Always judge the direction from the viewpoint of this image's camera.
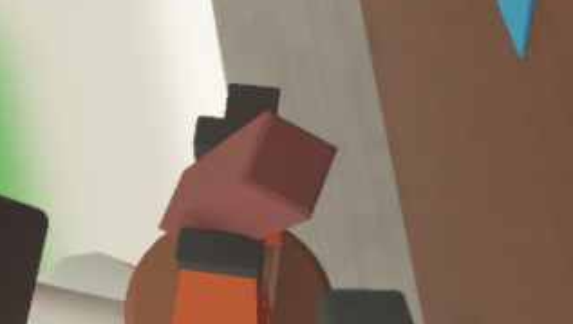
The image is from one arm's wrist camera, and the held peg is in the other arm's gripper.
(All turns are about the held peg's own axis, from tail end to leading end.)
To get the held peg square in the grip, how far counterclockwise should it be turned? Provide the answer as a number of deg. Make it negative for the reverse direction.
13

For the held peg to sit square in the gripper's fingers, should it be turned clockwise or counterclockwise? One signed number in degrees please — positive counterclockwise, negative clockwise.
13
